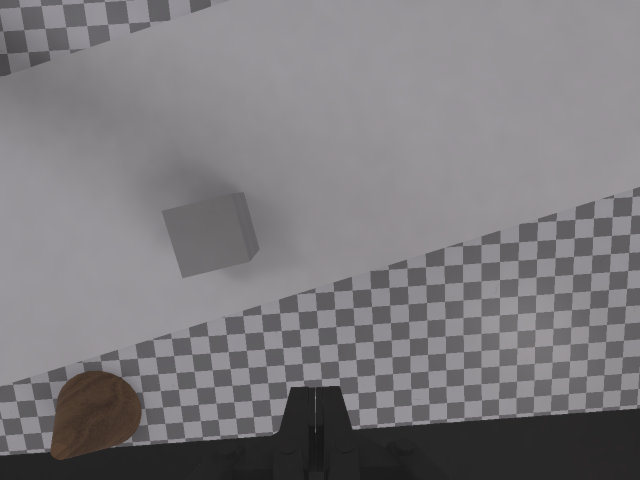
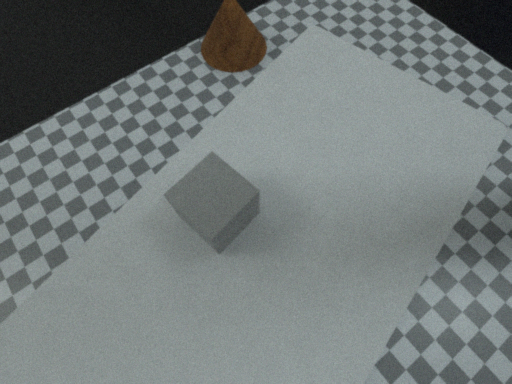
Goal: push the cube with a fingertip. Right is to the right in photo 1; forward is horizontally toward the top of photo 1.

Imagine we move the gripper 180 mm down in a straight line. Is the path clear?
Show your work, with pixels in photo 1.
Path of the gripper's tip: (315, 407) to (314, 277)
Height above the table: 204 mm to 24 mm
Nothing is in the way.
Answer: Yes.
